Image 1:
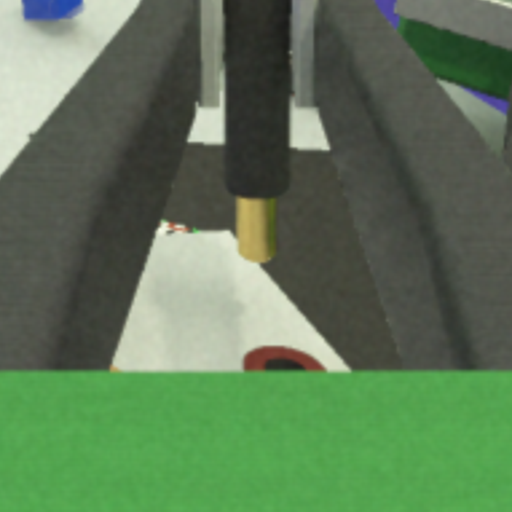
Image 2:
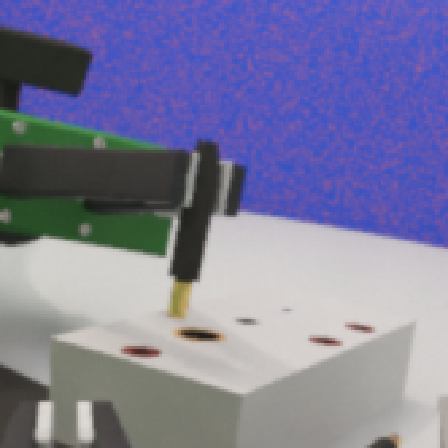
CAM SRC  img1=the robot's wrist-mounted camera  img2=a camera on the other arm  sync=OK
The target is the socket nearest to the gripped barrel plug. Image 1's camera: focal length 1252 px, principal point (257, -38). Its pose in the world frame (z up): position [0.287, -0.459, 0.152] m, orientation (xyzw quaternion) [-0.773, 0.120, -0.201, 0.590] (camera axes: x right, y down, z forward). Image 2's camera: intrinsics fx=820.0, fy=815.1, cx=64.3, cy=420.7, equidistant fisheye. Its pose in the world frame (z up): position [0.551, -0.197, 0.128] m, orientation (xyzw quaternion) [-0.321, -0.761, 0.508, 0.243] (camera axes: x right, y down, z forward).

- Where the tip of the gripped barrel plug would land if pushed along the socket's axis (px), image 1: (243, 331)
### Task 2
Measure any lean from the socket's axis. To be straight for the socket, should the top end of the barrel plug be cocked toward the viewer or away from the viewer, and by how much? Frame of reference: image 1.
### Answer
Away from the viewer, 6°
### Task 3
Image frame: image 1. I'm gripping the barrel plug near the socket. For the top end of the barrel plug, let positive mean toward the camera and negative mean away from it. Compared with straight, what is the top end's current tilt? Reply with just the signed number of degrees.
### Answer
6
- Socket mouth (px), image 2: (141, 351)
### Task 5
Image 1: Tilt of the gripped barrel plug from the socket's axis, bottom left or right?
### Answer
Right
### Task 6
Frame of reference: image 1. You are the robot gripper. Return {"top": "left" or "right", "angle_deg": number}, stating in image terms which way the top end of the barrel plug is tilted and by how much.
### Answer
{"top": "left", "angle_deg": 9}
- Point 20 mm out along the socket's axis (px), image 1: (311, 234)
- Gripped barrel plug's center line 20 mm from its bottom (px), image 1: (257, 123)
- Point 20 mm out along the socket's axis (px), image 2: (146, 283)
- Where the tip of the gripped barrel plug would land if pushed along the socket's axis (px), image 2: (172, 358)
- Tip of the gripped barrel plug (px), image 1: (257, 255)
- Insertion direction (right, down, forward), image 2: [-0.04, 0.93, 0.37]
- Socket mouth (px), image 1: (285, 369)
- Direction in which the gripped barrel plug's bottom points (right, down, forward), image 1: [0.00, 0.95, 0.31]
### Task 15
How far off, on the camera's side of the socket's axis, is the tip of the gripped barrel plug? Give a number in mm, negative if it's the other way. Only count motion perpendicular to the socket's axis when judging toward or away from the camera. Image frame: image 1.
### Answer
-7.5
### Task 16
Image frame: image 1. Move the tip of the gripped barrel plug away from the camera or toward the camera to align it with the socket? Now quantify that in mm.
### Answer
7.5 mm toward
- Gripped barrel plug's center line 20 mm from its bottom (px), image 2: (189, 247)
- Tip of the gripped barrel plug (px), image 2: (176, 318)
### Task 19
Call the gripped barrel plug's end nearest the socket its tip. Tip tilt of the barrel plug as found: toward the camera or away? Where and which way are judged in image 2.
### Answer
As found, the tip is tilted 9° toward the camera.
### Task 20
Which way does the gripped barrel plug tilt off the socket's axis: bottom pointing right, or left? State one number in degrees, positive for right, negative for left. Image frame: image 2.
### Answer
-6
